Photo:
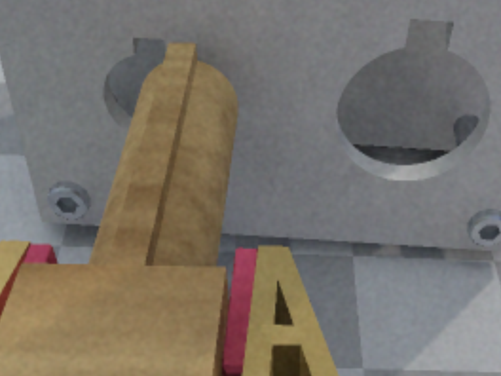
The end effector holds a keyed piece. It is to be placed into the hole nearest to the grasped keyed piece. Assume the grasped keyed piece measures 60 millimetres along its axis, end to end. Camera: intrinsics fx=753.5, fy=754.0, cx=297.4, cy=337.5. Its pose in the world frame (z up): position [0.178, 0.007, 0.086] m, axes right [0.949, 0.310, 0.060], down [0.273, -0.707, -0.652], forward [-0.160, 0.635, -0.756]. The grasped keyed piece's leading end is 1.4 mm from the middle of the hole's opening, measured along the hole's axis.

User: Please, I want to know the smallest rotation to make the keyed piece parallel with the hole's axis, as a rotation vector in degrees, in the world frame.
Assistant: [0, 0, 0]
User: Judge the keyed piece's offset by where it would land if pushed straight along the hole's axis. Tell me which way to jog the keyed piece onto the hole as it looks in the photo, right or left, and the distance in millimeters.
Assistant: Left, 4.7 millimeters
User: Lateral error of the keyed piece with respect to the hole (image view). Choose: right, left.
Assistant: Right
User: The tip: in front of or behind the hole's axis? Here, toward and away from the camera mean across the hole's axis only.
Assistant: In front
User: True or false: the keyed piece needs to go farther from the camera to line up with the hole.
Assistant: True
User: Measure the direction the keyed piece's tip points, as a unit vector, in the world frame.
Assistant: [-0.28, 0.96, 0.00]
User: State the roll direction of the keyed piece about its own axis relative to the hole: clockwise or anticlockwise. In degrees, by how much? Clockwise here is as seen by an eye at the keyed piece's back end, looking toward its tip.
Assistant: Anticlockwise, 3 degrees
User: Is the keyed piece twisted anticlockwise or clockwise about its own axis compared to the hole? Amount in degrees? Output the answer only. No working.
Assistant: Anticlockwise, 3 degrees
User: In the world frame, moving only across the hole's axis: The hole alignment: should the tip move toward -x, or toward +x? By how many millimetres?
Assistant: -x, 5.0 mm
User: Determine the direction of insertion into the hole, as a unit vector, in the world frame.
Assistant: [-0.28, 0.96, 0.00]
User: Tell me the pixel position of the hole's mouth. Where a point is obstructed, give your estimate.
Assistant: (154, 101)
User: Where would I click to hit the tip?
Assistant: (190, 100)
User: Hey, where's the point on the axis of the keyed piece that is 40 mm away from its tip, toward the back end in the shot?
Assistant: (143, 315)
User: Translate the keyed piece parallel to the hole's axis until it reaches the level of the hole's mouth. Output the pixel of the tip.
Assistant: (191, 95)
